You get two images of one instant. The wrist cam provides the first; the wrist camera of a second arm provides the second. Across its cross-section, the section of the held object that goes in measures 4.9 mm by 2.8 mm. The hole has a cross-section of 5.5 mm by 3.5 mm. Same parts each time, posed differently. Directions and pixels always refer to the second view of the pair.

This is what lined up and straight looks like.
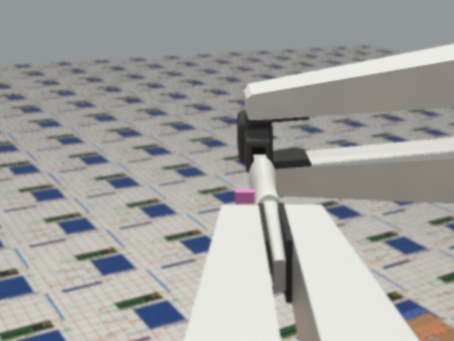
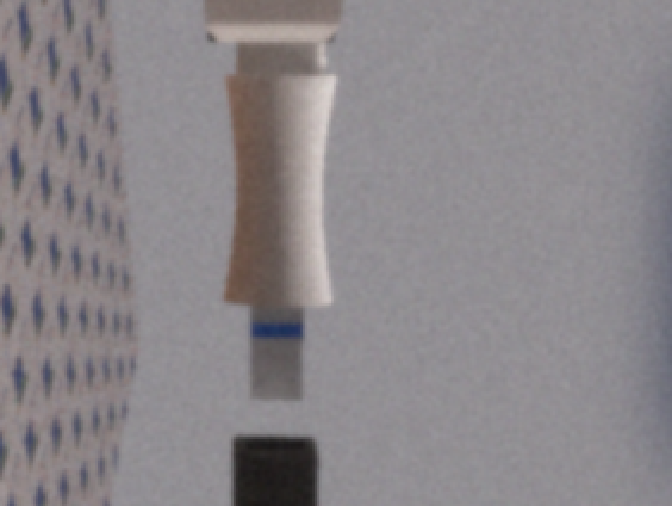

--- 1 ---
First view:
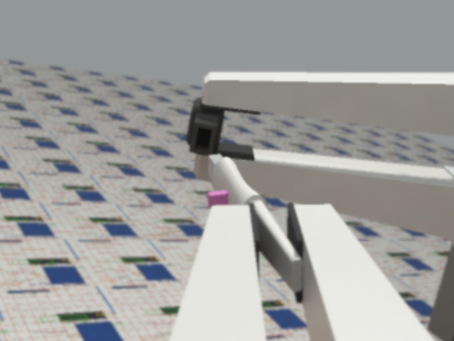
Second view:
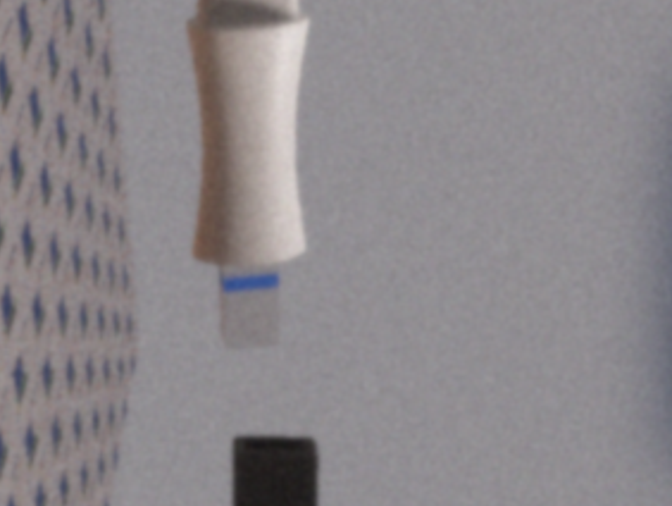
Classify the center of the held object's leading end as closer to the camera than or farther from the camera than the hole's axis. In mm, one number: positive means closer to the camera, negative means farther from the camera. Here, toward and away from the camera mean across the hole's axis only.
3.5
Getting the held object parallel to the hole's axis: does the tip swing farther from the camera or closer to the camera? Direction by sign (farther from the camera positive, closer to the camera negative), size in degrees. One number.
-17
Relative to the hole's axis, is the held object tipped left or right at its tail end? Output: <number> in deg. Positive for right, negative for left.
-1

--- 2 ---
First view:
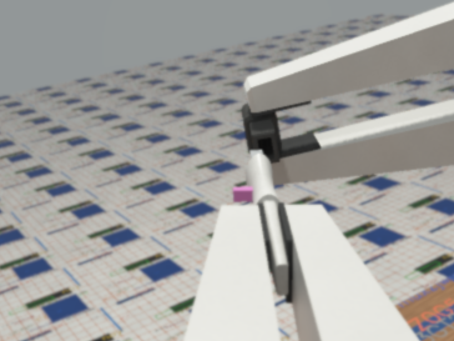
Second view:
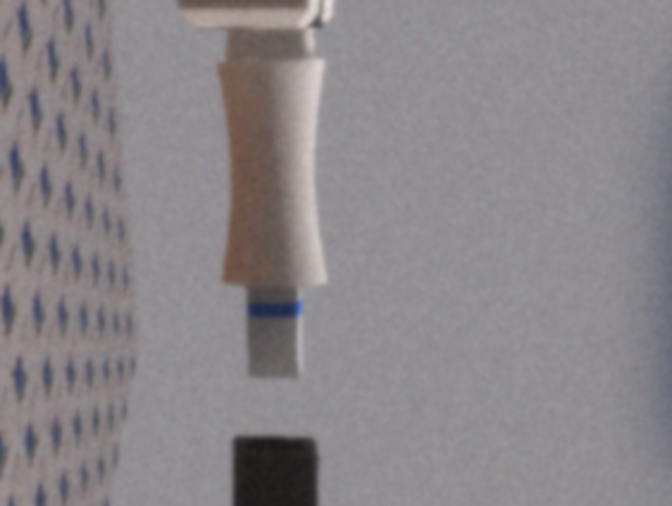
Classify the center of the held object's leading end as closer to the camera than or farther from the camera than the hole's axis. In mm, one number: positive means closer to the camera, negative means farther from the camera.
-2.9
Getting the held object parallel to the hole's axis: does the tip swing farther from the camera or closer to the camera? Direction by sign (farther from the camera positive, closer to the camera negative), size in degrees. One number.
-1
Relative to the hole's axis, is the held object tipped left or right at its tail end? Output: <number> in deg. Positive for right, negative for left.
-2

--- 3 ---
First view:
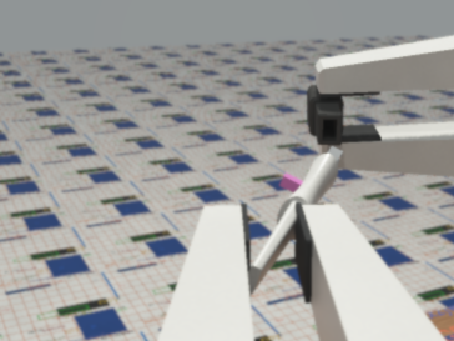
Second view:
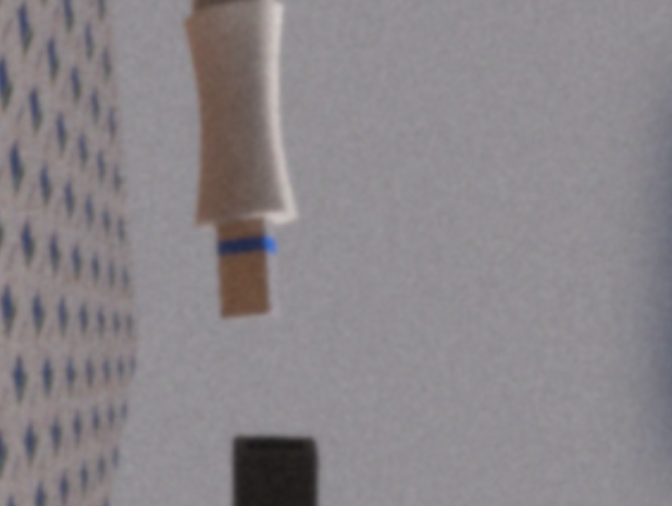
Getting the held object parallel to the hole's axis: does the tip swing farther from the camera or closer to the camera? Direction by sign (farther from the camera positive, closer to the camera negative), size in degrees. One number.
20
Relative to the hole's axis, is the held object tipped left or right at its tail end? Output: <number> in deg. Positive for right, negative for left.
-4

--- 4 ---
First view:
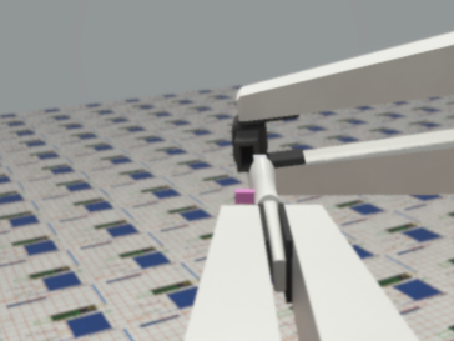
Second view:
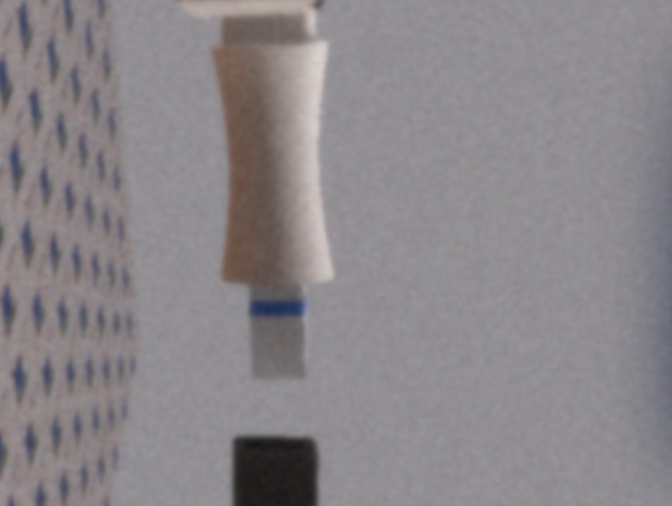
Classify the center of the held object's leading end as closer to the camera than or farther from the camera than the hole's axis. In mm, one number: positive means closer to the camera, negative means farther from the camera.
3.2
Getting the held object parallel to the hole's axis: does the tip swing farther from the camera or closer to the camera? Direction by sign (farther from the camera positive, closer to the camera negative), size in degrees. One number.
-5
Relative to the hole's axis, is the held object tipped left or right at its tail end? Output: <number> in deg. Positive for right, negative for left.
-3

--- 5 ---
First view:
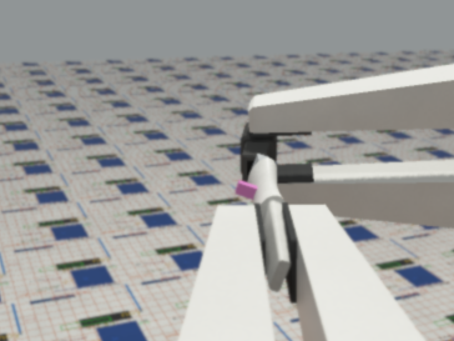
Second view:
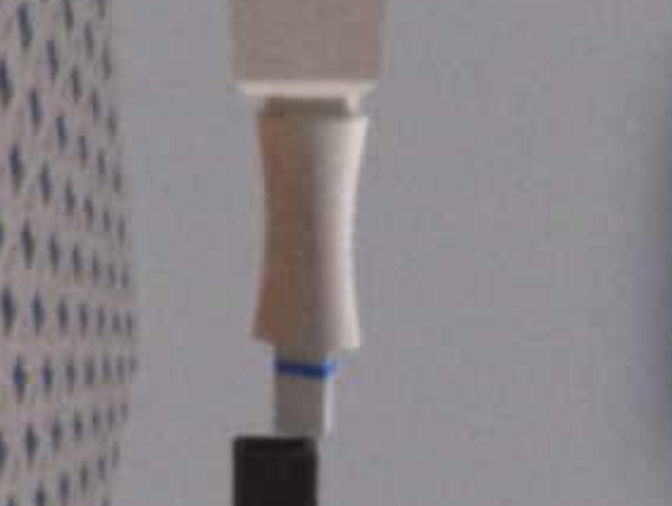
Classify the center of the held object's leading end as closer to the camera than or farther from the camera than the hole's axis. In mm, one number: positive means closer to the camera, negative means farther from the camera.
1.4
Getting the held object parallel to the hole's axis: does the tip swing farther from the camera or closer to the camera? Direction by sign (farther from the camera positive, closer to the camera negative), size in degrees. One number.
-8
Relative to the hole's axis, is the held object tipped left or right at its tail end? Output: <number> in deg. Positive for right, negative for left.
0
